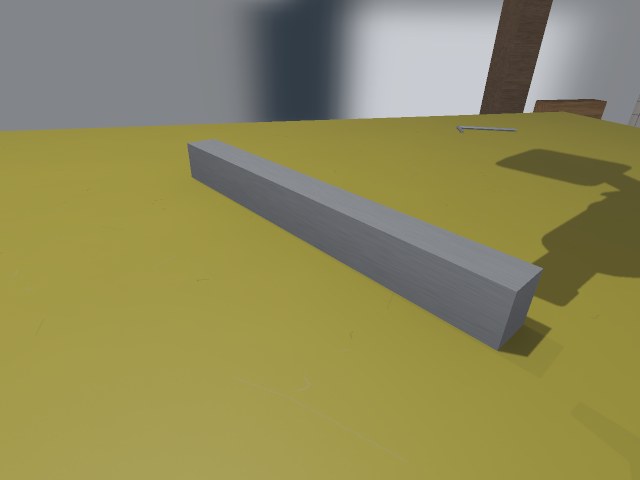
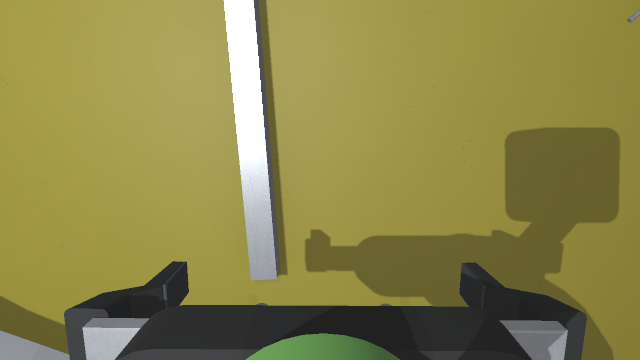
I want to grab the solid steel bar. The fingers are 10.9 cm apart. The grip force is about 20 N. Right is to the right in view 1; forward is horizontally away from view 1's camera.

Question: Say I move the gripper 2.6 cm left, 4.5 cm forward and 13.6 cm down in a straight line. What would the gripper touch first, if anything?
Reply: Nothing
